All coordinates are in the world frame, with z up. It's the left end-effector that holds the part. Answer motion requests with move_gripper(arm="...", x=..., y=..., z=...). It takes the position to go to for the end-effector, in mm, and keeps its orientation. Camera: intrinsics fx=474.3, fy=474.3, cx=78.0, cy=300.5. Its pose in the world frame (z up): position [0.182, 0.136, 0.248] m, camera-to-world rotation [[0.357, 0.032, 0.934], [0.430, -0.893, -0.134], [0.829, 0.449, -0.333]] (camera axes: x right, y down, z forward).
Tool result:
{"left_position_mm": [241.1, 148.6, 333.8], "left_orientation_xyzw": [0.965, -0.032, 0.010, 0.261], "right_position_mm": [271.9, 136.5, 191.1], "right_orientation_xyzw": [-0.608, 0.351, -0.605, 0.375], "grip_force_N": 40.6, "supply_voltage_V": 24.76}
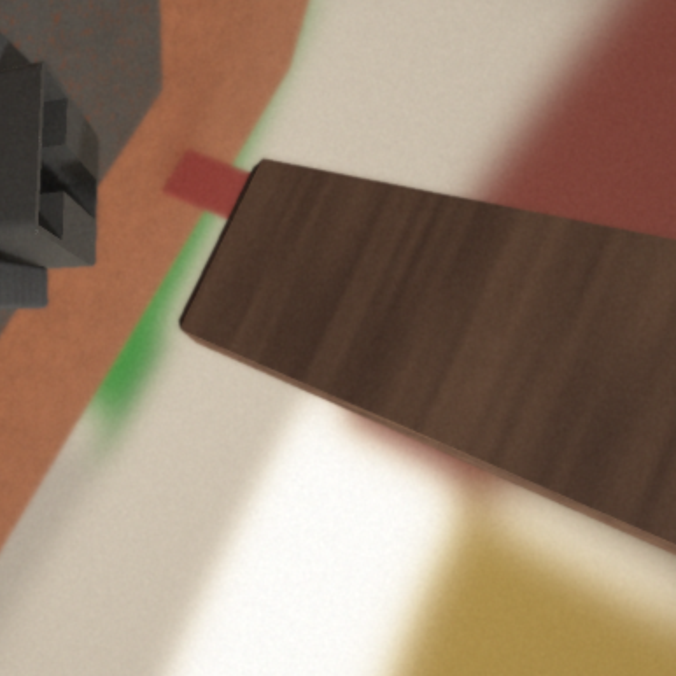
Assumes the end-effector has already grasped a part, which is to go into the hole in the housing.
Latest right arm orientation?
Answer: [-0.608, 0.351, -0.605, 0.375]

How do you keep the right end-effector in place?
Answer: move_gripper(arm="right", x=271.9, y=136.5, z=191.1)
